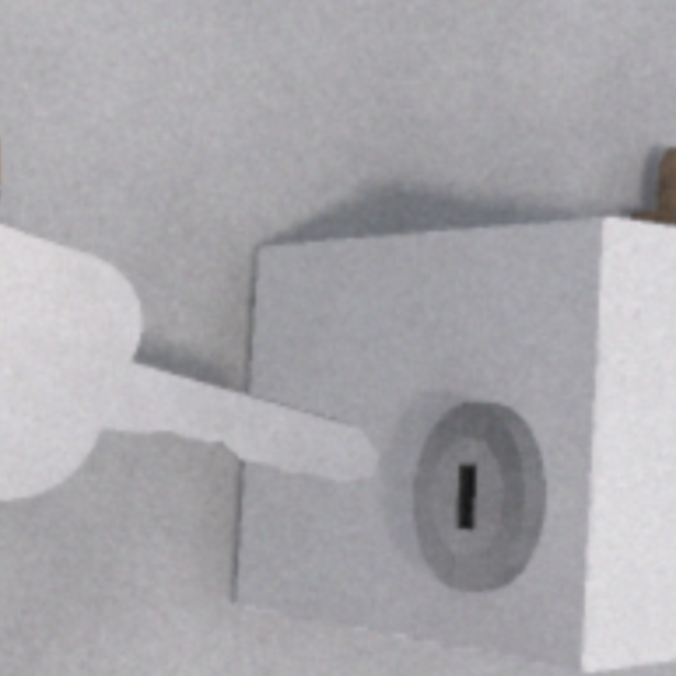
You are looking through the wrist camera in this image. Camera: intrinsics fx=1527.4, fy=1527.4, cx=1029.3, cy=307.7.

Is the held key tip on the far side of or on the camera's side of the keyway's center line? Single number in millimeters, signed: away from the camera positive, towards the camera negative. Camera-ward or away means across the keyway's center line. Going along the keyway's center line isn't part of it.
1

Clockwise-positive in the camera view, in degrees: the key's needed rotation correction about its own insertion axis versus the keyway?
-11.5°

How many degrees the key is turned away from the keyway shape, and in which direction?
11.5° clockwise

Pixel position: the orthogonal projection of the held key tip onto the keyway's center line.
[372, 499]

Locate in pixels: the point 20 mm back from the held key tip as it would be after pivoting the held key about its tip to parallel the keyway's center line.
[159, 465]

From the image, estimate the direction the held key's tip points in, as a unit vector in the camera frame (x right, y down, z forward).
[0.59, 0.32, 0.74]

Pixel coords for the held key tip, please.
[369, 463]

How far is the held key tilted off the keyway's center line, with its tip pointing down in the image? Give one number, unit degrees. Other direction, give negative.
14.7

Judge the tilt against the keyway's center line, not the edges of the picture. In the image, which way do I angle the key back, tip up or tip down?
Tip up

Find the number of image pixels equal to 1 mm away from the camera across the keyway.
5.7

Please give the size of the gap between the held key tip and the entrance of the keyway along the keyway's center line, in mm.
11

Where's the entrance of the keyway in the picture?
[466, 496]

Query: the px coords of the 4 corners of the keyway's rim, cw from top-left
[459, 463], [477, 464], [474, 530], [456, 528]

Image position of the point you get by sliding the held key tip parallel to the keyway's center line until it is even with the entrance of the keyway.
[463, 463]

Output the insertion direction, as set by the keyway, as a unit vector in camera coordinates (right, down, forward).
[0.59, 0.08, 0.81]

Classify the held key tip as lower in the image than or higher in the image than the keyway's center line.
Higher

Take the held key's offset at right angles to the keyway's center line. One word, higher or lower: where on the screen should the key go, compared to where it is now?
lower

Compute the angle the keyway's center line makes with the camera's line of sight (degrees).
56.1

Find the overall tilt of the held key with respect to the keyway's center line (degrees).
14.7
